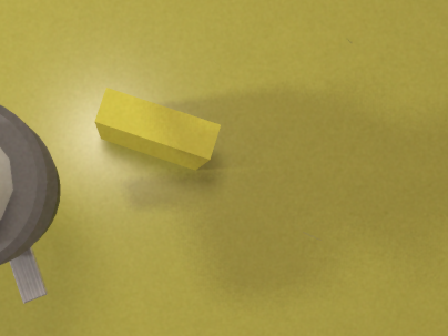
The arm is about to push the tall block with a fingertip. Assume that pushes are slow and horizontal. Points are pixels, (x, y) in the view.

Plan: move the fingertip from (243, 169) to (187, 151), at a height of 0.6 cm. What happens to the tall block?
It slides along with almost no turn.
